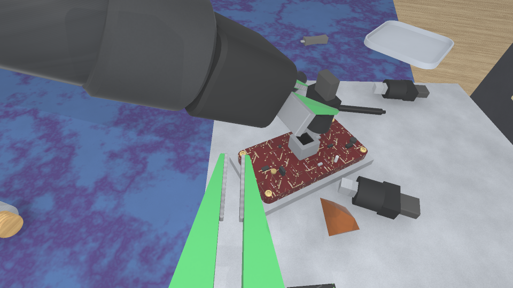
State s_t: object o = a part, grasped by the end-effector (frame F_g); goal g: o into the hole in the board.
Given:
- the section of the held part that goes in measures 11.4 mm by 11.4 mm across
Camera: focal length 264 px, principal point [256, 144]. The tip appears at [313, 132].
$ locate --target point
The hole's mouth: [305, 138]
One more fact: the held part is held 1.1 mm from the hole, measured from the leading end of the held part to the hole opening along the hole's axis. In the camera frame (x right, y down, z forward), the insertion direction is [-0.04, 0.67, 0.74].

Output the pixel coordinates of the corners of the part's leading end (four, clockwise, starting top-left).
[306, 130], [314, 127], [320, 134], [312, 138]
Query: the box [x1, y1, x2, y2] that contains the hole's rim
[296, 132, 313, 144]
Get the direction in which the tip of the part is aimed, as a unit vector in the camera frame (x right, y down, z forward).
[-0.01, 0.60, 0.80]
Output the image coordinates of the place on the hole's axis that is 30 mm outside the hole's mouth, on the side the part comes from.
[310, 117]
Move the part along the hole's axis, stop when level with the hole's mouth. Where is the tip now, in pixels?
[313, 133]
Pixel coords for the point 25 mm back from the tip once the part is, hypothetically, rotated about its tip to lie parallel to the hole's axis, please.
[318, 114]
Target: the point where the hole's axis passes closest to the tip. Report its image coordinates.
[305, 137]
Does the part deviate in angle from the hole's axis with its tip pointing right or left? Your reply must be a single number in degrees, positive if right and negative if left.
0
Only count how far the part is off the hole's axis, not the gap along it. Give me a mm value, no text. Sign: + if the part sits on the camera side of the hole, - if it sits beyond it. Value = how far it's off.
-11
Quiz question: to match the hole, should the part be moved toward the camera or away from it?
Toward it
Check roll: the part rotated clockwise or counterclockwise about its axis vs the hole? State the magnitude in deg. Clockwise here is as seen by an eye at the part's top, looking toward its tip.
Hard to tell from this view: probably between 25° clockwise and 5° counterclockwise. A closer look or another angle would help.
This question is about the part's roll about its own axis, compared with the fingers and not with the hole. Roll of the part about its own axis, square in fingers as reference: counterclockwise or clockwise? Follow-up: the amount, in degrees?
Hard to tell from this view: probably between 18° clockwise and 12° counterclockwise. I'd look again from closer, or from another side.
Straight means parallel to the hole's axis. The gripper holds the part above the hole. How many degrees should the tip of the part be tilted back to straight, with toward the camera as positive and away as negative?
+5°
